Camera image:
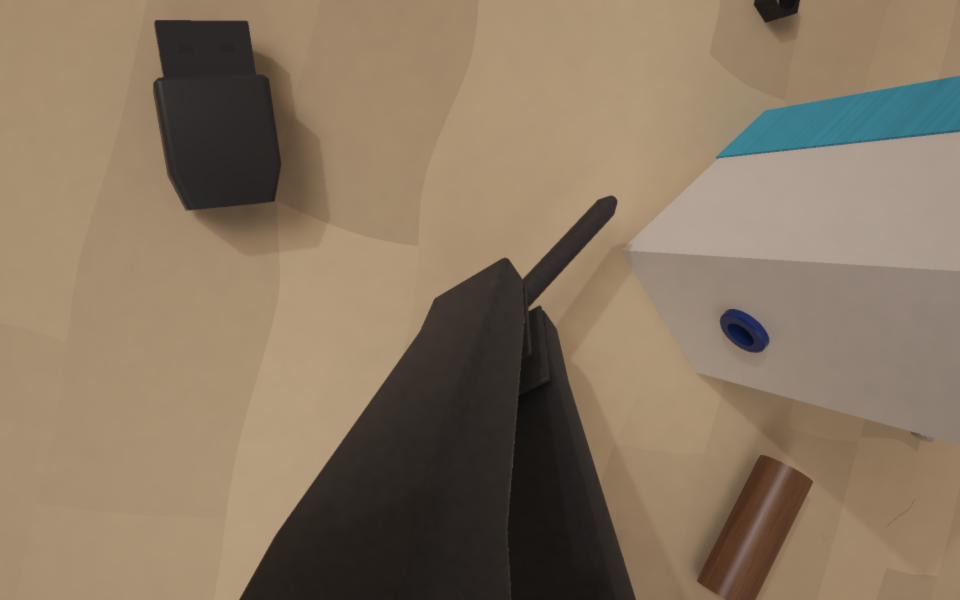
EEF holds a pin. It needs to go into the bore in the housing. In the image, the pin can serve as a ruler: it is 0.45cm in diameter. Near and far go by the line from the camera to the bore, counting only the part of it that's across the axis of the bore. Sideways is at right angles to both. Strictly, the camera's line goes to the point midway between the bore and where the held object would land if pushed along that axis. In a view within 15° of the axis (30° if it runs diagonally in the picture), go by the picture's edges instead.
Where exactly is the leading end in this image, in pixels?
x=613, y=199
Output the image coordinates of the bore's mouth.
x=740, y=334
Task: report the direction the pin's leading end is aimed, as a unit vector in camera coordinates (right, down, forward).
[0.64, -0.67, 0.38]
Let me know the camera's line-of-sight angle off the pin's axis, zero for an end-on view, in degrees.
55°
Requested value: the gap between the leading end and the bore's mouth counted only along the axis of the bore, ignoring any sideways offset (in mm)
0.3 mm
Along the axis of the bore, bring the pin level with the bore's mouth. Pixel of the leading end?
x=614, y=198
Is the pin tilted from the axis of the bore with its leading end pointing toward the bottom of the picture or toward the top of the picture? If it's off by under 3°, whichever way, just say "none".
up
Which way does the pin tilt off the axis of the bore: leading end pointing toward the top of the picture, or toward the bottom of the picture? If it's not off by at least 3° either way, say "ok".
up
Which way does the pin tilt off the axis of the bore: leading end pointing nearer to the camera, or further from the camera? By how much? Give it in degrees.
further, 6°
